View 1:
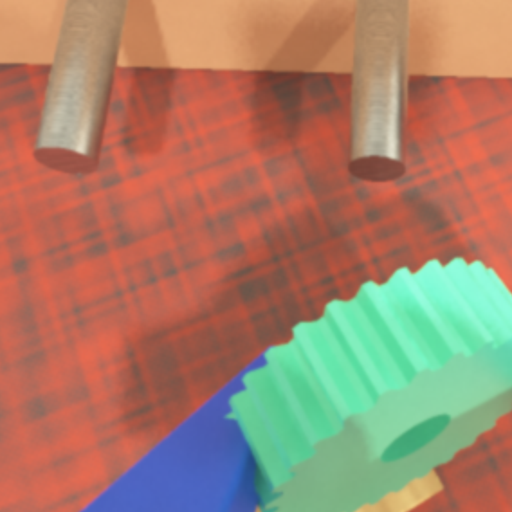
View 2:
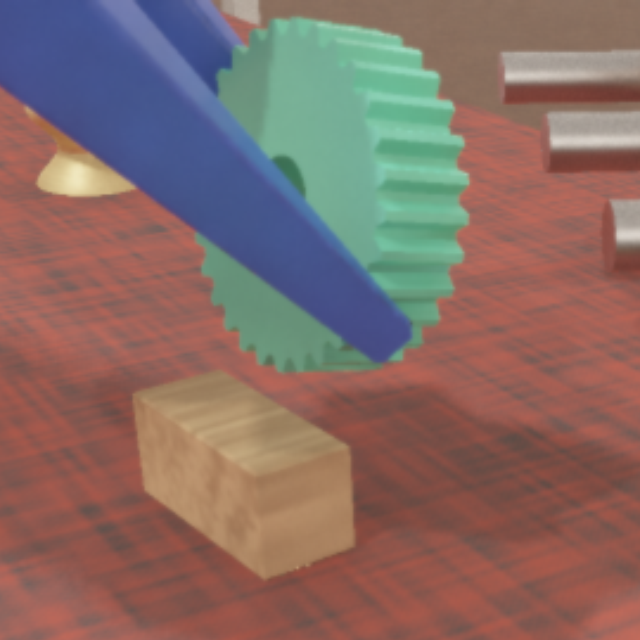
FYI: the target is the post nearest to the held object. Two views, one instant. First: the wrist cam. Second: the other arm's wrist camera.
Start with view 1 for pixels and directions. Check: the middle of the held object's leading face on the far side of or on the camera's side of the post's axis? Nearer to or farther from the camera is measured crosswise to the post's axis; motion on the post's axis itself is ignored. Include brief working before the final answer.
View 1: leading end at (371, 363), post at (376, 169)
View 2: leading end at (362, 204), post at (608, 236)
Let g be the gap along the axis, d the offset away from view 1's camera, and s the offset to the right in view 1
s ≈ 0.3 mm
In view 1 it looks 33.2 mm out along the axis: 0.89 g + 0.45 d = 33.2
In view 2 it looks -6.1 mm across the axis (down is positive): 0.94 d + 0.34 s = -6.1
Solving: g = 40.6 mm, d = -6.6 mm
=> Camera's side

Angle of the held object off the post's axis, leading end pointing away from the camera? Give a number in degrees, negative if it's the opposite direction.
16
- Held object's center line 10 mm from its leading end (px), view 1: (400, 411)
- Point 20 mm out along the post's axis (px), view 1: (373, 263)
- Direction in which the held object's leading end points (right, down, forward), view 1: [-0.51, -0.73, 0.46]
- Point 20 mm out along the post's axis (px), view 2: (489, 239)
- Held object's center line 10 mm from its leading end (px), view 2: (309, 201)
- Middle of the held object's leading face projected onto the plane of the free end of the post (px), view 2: (611, 198)
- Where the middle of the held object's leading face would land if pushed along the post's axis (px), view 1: (378, 153)

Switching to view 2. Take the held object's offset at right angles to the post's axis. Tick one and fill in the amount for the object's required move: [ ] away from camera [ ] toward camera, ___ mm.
Away from camera, 2.4 mm

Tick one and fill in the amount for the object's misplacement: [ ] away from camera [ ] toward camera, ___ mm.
Toward camera, 2.4 mm
